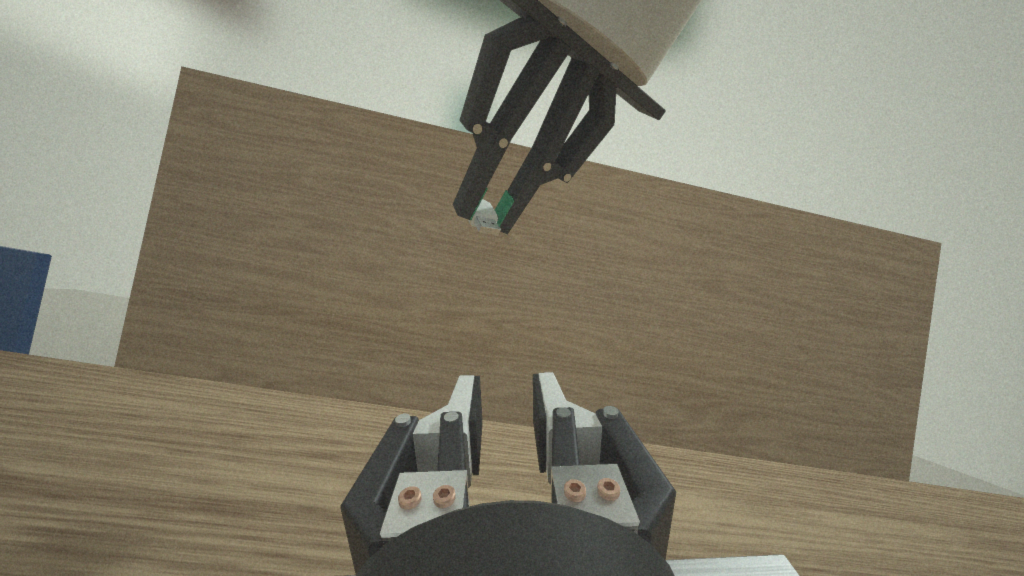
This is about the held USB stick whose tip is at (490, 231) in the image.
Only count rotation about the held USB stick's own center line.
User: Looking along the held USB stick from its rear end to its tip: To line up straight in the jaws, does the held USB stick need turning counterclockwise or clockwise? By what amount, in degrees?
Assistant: counterclockwise, 10°
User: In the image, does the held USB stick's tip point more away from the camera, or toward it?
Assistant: toward
